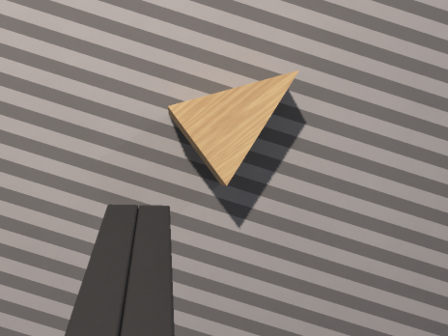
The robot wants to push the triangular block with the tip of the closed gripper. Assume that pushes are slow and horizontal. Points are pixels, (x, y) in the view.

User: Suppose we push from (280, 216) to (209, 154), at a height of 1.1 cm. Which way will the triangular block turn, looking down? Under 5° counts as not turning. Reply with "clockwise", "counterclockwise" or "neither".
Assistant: clockwise
